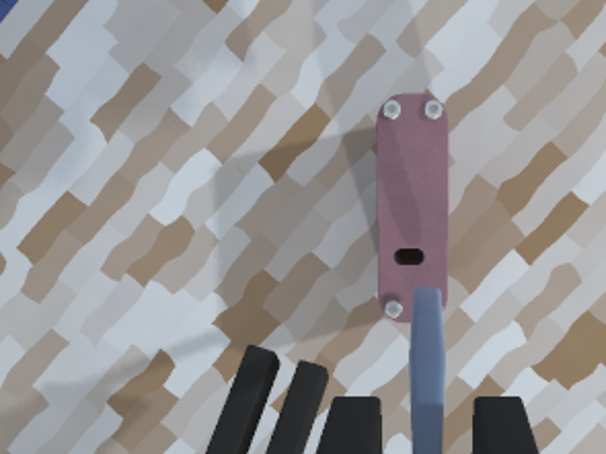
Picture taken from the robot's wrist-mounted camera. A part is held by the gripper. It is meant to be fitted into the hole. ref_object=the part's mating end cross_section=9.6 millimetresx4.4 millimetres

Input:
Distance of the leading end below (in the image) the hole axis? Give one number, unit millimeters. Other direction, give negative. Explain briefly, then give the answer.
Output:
Leading end at (427, 290), hole at (409, 256)
Gap along the axis ≈ 8.1 mm
Pushed straight in, it lands at (427, 288)
Its miss has a component of 31.4 px down in the image
Scale that way ≈ 2.78 px/mm
Offset = 31.4 / 2.78 = 11.3 mm
Answer: 11.3
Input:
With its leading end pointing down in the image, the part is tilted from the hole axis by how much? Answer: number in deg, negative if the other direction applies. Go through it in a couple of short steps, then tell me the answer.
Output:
Leading end at (427, 290)
50 mm back along its center line: (427, 341)
If it were straight, that would be at (425, 305)
The difference has a component of 36.3 px down in the image
At about 3.63 px/mm, that's 36.3 / 3.63 = 10.0 mm
Its rear end leans asin(10.0 / 50) = 12° that way, so its leading end points up in the image
Answer: -12
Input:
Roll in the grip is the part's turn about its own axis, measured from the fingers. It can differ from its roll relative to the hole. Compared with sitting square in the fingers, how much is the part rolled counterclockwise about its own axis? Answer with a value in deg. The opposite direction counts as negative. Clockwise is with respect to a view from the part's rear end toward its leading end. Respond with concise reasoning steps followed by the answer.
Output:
Across its leading end, its midline runs from (419, 290) to (435, 290)
Square in the fingers, that would run from (419, 290) to (435, 290)
So it's rolled about 0°
Answer: 0
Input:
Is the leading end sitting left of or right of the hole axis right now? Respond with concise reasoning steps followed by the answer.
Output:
Leading end at (427, 290), hole at (409, 256)
Gap along the axis ≈ 8.1 mm
Pushed straight in, it lands at (427, 288)
Its miss has a component of 18.3 px right
Scale that way ≈ 2.78 px/mm
Offset = 18.3 / 2.78 = 6.6 mm
Answer: Right
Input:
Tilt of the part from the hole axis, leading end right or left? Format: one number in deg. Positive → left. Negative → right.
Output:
0
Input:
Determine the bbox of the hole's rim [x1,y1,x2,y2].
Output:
[393, 248, 424, 265]
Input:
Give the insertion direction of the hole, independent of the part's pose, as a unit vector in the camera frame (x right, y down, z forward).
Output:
[0.01, -0.15, 0.99]
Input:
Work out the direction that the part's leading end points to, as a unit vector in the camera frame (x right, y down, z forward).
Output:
[0.00, -0.34, 0.94]
